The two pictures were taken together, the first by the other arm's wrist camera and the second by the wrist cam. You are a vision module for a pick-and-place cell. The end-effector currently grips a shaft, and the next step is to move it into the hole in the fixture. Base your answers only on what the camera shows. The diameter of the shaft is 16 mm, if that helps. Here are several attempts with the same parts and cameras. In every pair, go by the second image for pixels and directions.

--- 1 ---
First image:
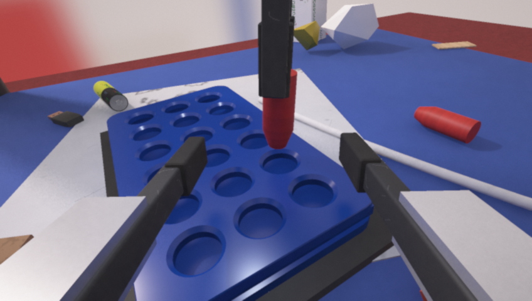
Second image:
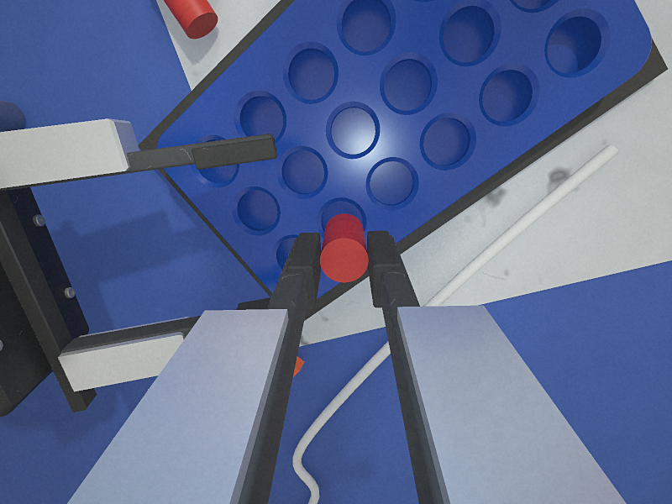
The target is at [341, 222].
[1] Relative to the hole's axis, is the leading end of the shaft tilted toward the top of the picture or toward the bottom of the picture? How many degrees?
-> up, 5°

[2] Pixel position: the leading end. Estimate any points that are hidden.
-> [344, 225]

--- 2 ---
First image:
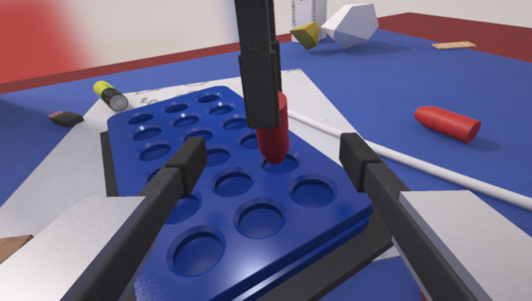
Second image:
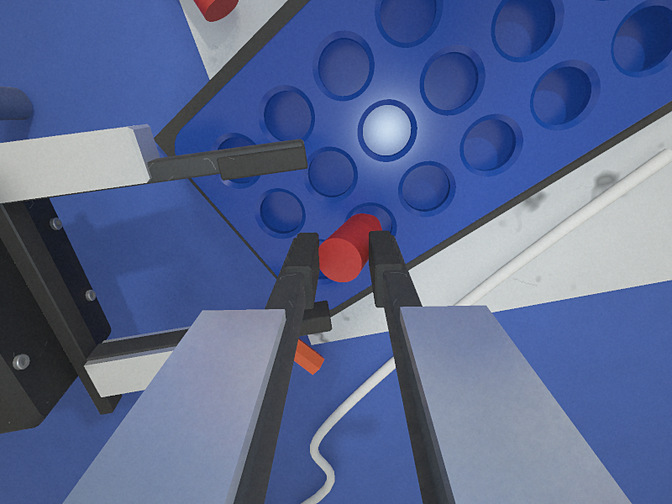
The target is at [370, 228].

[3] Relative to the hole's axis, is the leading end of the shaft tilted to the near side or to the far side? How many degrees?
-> near side, 1°

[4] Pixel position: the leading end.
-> [369, 225]

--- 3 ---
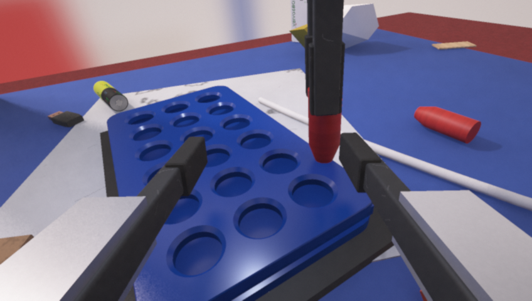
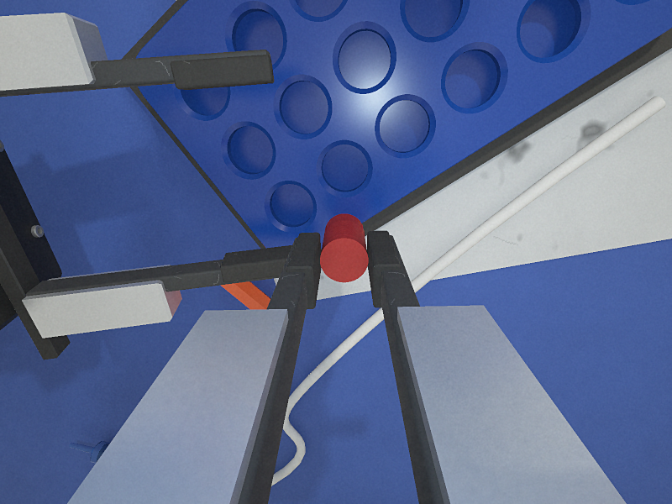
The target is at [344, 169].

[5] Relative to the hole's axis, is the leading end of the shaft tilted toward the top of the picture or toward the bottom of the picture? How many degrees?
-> down, 1°

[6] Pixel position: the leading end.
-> [344, 225]

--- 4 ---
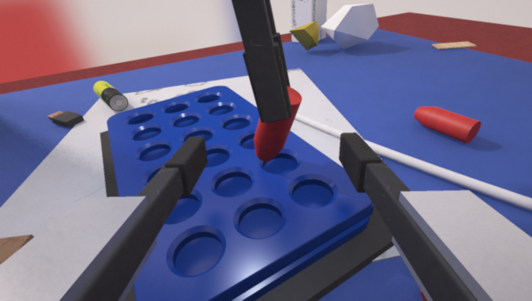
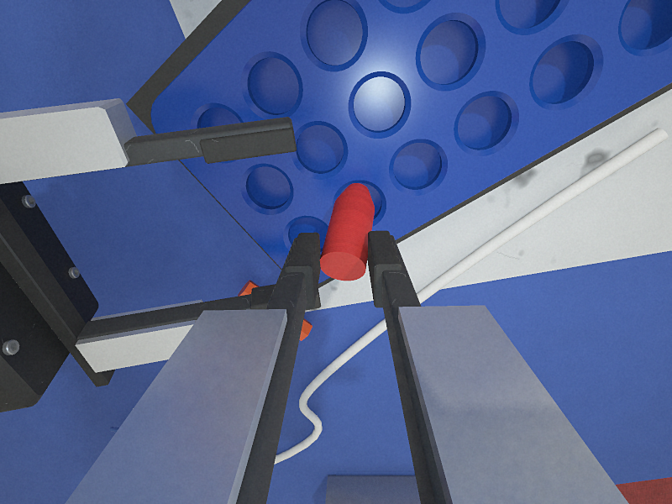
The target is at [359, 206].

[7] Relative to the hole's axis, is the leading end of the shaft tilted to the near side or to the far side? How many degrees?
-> near side, 20°

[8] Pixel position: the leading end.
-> [357, 192]
